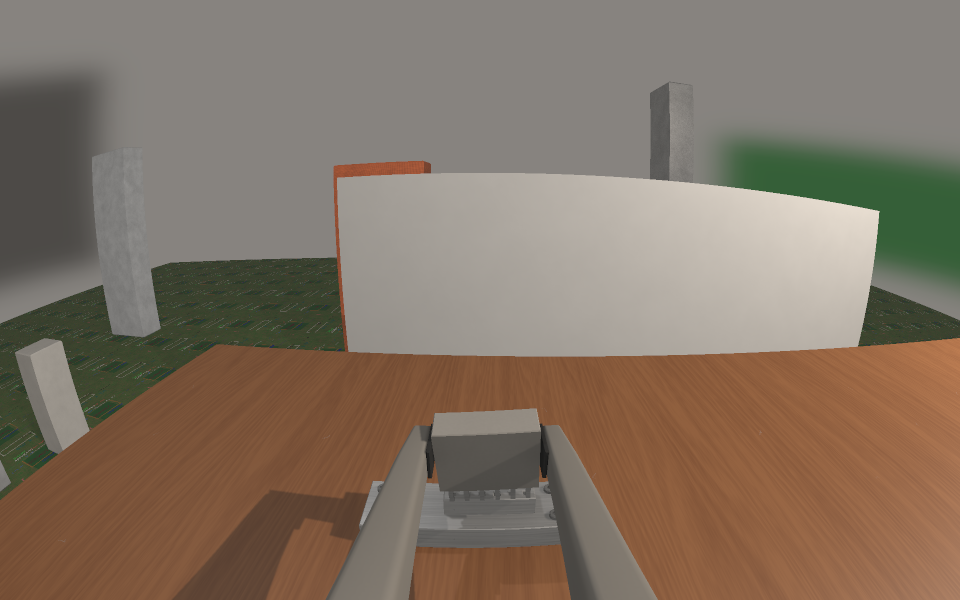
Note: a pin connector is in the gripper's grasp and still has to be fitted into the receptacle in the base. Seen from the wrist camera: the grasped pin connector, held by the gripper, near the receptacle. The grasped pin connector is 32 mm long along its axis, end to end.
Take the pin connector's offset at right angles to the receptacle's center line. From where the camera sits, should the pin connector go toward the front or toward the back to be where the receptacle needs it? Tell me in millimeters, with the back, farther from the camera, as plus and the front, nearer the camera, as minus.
+4.8 mm
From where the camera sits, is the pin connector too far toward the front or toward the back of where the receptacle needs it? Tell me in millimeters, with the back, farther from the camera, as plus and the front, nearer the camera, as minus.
-4.8 mm
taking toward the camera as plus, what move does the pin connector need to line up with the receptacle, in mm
-4.8 mm
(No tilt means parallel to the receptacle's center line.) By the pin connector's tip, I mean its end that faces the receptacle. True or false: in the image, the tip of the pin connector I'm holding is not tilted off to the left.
True
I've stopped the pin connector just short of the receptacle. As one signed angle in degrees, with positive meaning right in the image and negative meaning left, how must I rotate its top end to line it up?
3°
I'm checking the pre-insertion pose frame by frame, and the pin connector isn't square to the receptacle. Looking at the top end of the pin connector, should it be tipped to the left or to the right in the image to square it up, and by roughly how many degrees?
To the right, about 3°
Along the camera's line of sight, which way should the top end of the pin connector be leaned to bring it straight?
Away from the camera
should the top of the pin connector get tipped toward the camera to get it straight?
no
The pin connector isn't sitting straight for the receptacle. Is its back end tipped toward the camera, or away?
Toward
